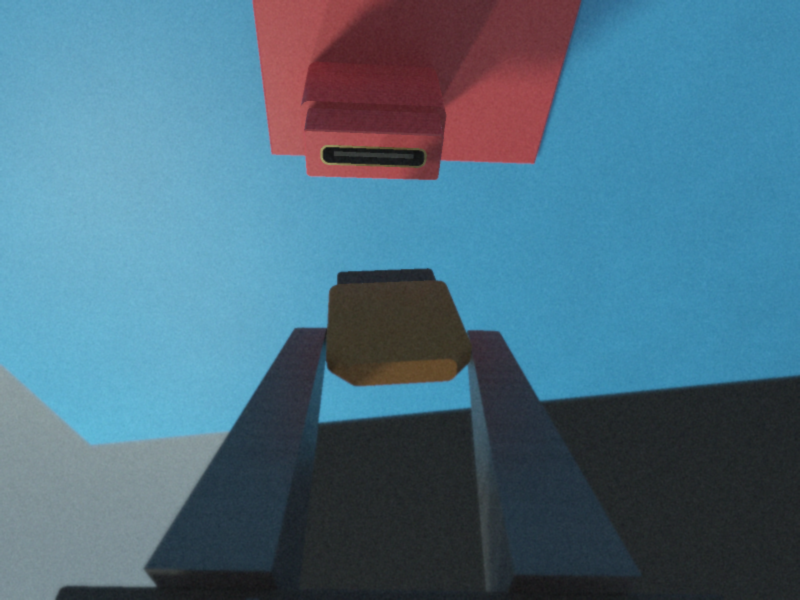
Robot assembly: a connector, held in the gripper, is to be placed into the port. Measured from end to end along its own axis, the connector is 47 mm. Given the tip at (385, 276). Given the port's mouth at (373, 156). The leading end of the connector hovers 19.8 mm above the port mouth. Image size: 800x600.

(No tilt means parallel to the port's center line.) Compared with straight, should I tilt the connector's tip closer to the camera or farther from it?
Closer to the camera.
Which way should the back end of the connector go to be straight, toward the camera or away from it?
Away from the camera, by 18.2°.
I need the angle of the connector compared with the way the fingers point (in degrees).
15.2 degrees
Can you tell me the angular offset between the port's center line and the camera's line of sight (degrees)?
30.2 degrees
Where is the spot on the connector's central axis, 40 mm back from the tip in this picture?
(399, 353)
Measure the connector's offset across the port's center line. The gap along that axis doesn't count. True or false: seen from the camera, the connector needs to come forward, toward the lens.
True
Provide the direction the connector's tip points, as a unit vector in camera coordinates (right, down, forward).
[-0.10, -0.46, 0.88]
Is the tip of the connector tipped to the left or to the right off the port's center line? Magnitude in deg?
left, 3.2 degrees
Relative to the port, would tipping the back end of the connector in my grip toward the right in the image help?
No
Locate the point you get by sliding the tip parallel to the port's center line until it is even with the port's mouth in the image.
(383, 233)
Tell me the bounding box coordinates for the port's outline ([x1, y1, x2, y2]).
[322, 146, 424, 165]
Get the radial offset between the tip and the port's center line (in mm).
27 mm
